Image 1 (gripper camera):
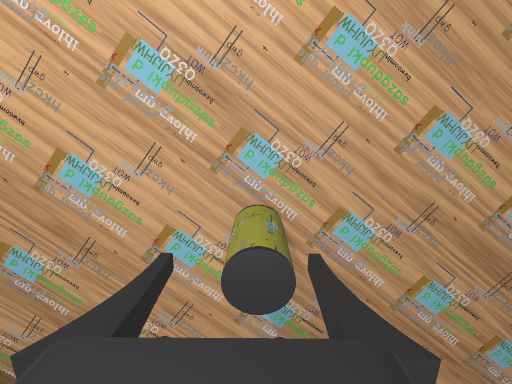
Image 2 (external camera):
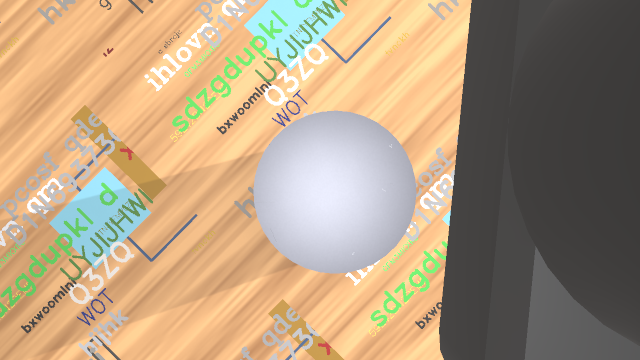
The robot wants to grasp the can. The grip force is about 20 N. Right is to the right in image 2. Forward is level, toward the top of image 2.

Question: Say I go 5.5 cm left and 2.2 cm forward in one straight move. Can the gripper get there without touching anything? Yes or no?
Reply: Yes
